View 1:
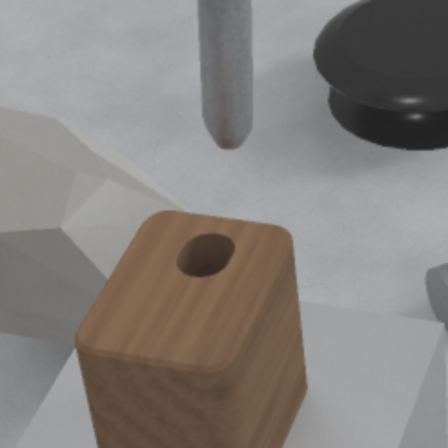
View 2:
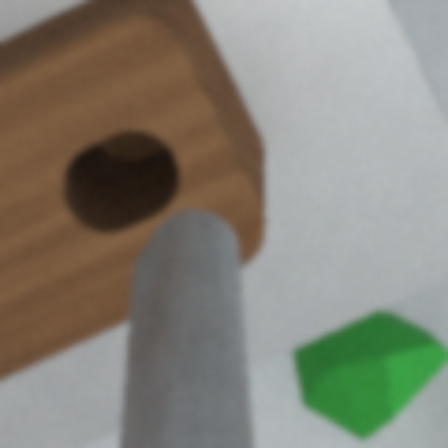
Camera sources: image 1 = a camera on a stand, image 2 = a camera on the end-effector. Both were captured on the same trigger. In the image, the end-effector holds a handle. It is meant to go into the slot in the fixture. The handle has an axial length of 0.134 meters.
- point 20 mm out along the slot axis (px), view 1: (192, 163)
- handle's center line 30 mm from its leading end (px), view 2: (185, 379)

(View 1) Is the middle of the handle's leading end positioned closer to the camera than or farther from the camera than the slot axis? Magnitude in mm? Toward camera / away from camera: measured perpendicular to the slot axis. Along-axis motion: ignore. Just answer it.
farther, 3.5 mm

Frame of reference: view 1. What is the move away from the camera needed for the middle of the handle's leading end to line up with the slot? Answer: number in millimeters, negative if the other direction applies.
-3.5
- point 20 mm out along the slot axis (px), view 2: (106, 230)
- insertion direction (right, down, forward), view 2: [0.04, -0.12, 0.99]
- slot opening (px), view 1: (205, 254)
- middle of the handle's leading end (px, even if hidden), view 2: (185, 250)
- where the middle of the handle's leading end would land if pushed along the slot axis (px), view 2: (192, 196)

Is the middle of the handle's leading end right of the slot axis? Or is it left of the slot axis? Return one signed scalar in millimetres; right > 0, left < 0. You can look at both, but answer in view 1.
6.6

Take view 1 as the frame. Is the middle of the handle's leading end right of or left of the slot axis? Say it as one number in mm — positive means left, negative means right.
-6.6
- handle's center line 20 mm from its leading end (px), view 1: (225, 38)

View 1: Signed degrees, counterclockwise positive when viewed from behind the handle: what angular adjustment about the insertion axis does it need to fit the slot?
-32

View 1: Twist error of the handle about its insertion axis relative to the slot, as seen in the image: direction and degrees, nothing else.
counterclockwise 32°
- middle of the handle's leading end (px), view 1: (228, 138)

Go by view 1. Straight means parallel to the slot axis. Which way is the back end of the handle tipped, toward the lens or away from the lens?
Toward the lens

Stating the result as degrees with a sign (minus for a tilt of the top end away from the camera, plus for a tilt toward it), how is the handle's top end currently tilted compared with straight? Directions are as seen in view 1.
+2°

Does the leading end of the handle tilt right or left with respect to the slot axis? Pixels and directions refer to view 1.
left
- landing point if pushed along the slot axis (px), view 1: (241, 237)
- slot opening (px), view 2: (121, 181)
